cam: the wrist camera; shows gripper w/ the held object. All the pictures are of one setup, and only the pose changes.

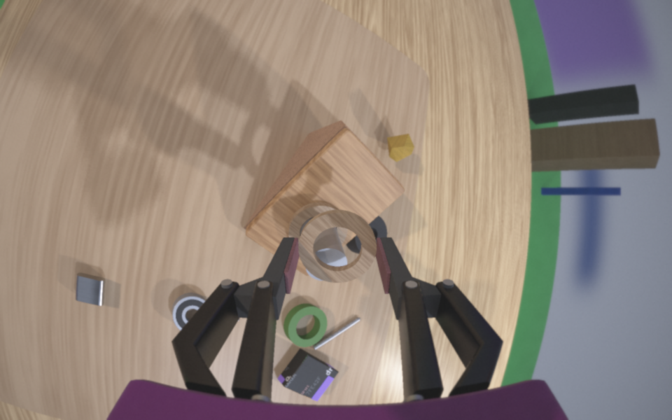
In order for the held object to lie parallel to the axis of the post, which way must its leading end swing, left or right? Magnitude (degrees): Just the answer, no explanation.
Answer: left, 8°
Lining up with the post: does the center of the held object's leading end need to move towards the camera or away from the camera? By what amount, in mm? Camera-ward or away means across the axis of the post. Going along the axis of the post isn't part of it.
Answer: away, 16.8 mm
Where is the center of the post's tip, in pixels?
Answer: (326, 265)
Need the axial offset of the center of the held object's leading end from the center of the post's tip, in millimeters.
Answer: 6.0 mm

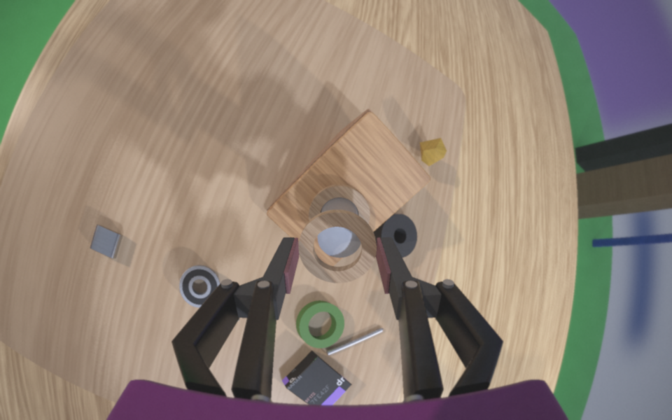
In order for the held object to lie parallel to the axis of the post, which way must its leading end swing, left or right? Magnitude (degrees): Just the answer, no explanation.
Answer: left, 3°
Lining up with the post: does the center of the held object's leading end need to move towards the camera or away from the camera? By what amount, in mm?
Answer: towards, 1.8 mm
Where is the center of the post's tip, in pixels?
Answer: (339, 238)
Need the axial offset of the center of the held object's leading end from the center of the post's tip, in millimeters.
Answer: 5.8 mm

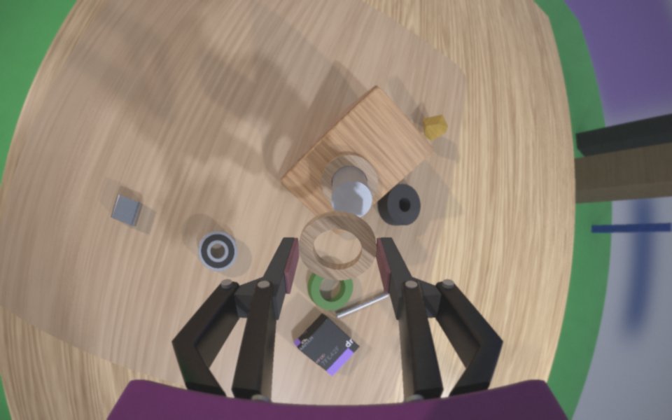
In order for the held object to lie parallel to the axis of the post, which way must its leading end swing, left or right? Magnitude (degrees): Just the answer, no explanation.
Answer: left, 3°
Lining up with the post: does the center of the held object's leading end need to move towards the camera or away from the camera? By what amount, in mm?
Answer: towards, 14.4 mm
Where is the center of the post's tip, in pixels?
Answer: (351, 200)
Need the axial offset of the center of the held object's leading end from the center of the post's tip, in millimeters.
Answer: 28.6 mm

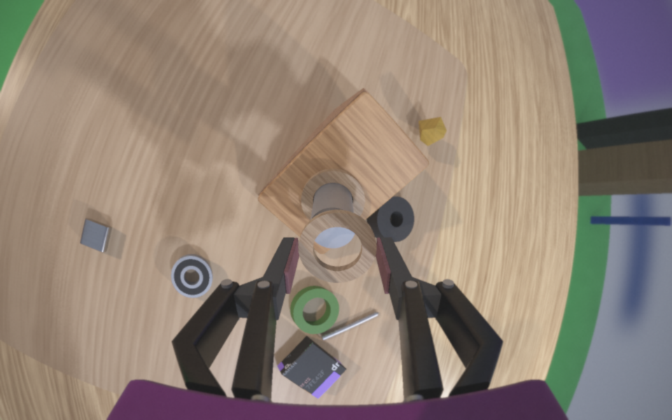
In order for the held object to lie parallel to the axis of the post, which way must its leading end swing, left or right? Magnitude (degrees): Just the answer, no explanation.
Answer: 0°
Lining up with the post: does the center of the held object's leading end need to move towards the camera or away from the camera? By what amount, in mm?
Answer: towards, 9.2 mm
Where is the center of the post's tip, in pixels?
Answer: (332, 228)
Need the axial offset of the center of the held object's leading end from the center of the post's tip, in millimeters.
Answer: 2.4 mm

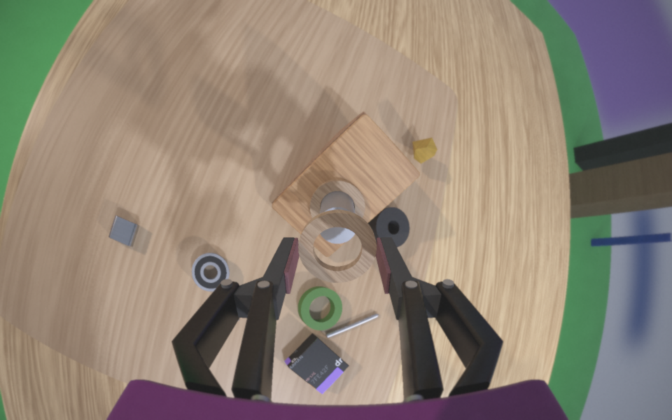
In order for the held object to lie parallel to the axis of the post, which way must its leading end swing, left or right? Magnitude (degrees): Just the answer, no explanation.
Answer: 0°
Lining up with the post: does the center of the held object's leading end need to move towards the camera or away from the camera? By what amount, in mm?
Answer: 0.0 mm
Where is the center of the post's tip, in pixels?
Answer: (337, 225)
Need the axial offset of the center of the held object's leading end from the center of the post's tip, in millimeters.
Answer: 28.6 mm
